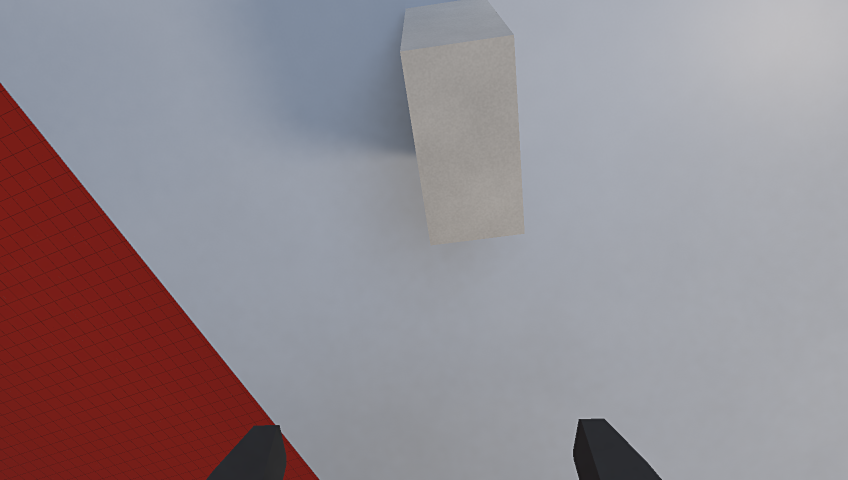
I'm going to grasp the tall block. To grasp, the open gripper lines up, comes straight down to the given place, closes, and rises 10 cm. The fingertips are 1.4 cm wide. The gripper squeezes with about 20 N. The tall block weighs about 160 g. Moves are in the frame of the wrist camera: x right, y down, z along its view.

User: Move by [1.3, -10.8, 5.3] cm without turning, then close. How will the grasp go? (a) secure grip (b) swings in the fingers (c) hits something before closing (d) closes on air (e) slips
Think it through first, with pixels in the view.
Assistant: Open fingertips: [365, 50] and [571, 46]
Their height above the table: 6.0 cm
Way in: clear.
The fingers overlap it by 2.1 cm from their tips.
Width at the pads: 3.3 cm
Once gripped, the pads press on it head-on.
Weight: about 160 g
Center of mass: [459, 110], 2.9 cm horizontally from the middle of where it's gripped
The pads can hold that.
Answer: a
